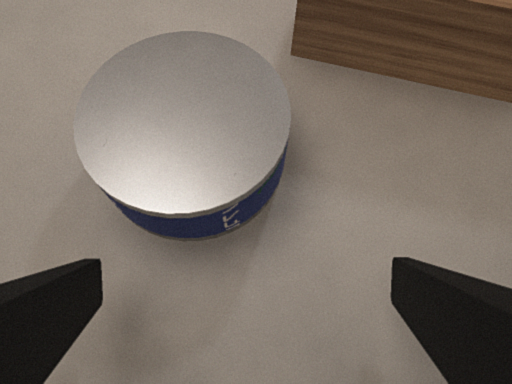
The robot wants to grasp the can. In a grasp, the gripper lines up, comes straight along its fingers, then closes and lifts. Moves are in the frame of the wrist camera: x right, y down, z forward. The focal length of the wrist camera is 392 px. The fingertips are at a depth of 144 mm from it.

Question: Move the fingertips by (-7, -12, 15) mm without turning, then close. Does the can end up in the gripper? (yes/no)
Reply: no

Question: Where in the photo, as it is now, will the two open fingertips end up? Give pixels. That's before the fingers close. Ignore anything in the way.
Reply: (99, 241) and (360, 240)

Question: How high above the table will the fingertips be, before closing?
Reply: 11 mm
